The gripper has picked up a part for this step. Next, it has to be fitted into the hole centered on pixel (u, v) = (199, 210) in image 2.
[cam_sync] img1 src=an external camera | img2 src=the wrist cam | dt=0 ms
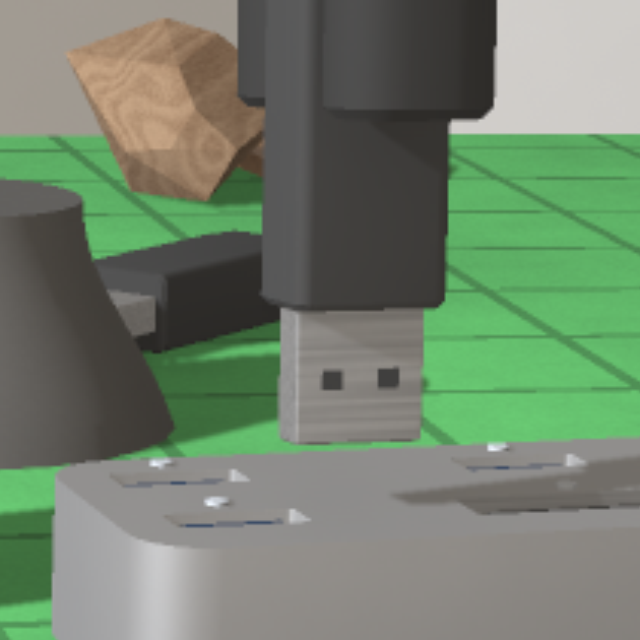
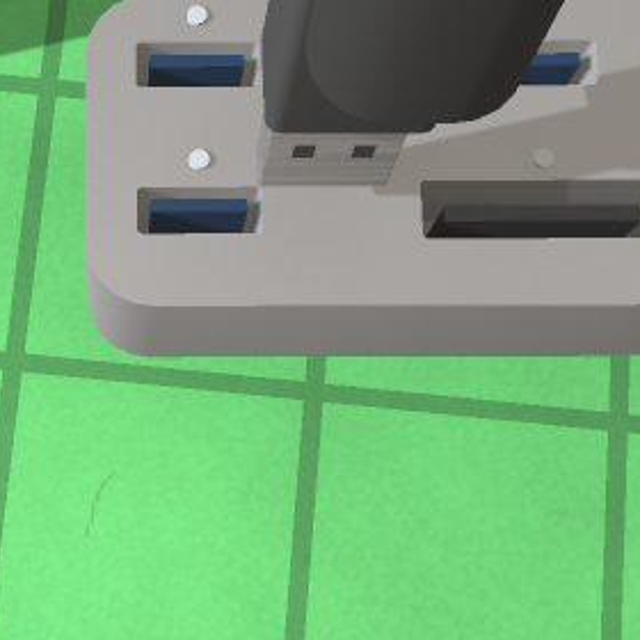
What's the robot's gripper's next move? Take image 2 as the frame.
Swing the part's tail end 5° toward the viewer, pivoting on its tip. Shift the part 10.1 mm to the left and 4.1 mm toward the viewer. Then slide it straight in.
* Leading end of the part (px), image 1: (349, 440)
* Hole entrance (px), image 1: (236, 518)
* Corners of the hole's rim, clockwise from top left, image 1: (161, 514), (293, 508), (312, 521), (179, 528)
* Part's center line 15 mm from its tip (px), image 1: (353, 270)
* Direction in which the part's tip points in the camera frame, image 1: [0.00, 0.98, 0.20]
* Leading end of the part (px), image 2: (320, 166)
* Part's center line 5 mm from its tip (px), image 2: (330, 134)
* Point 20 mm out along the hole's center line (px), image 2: (218, 99)
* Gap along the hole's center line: 6.3 mm
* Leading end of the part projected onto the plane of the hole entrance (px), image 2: (309, 197)
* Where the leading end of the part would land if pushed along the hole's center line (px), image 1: (346, 508)
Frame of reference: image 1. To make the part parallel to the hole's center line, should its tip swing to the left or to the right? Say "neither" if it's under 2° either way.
neither
